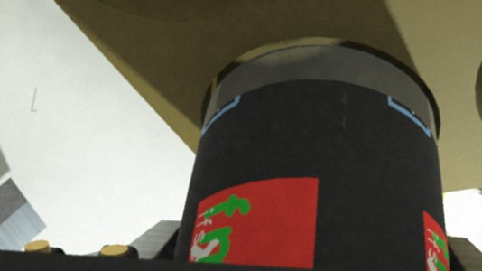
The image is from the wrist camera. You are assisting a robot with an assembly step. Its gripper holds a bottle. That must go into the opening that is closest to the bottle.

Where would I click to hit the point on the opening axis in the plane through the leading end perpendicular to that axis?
(319, 132)
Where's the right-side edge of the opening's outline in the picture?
(437, 141)
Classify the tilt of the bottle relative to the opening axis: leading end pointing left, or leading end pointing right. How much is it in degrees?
0.0 degrees
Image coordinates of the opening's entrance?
(320, 132)
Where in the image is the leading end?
(320, 127)
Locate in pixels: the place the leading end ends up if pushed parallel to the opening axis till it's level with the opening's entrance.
(320, 126)
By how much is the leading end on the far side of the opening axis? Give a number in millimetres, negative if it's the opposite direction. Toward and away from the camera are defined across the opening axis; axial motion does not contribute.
-1.9
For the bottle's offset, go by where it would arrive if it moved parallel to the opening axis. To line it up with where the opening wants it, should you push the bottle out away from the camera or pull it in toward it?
Push out
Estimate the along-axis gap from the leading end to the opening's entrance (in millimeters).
0.1 mm
